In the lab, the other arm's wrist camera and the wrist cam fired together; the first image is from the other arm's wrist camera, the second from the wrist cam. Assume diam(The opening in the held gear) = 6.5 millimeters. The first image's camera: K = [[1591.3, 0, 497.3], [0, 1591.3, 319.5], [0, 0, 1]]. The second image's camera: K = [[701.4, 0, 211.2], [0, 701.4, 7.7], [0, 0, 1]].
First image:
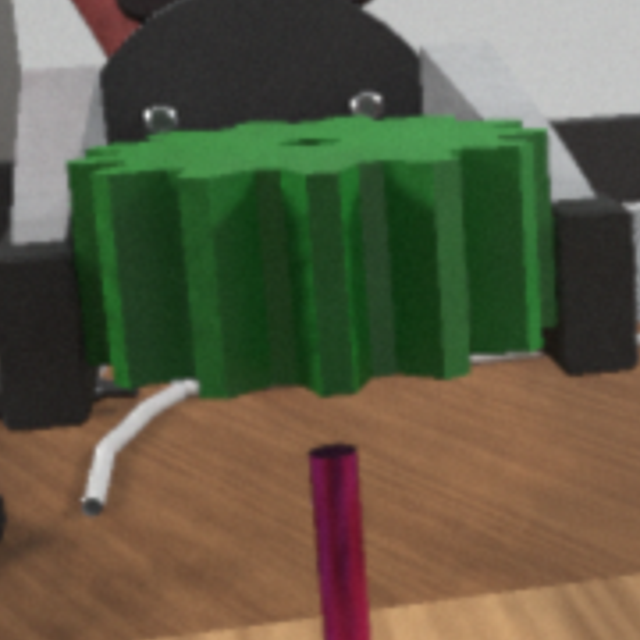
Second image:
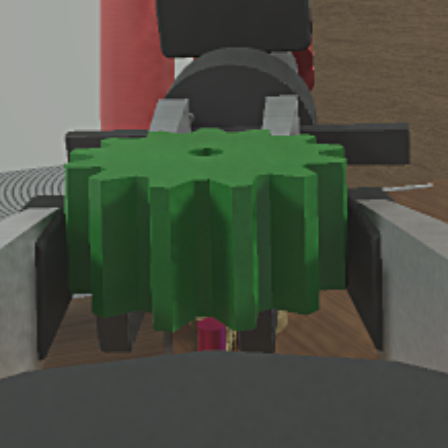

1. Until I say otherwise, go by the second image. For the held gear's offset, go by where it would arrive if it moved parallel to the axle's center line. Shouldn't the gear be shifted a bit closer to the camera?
No
